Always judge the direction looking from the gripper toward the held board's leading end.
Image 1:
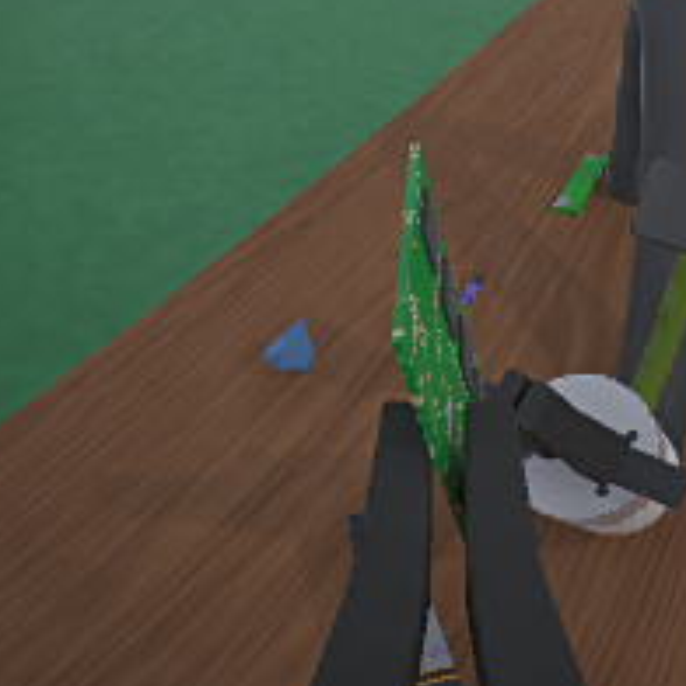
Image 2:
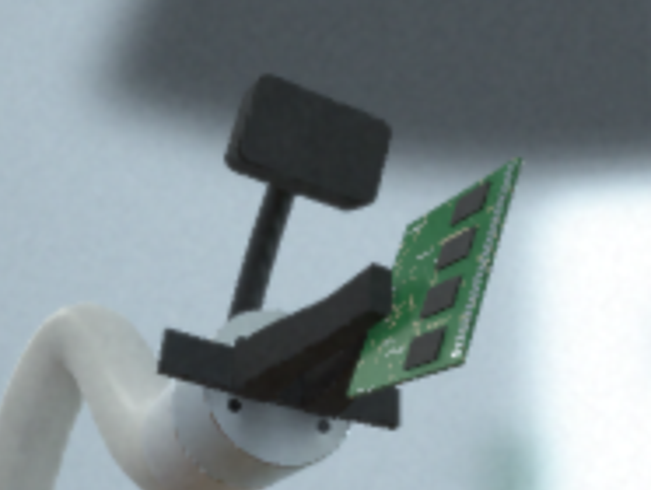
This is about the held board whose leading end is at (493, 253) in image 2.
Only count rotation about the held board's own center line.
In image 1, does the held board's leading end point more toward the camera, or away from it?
Away

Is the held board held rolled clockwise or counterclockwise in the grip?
Counterclockwise
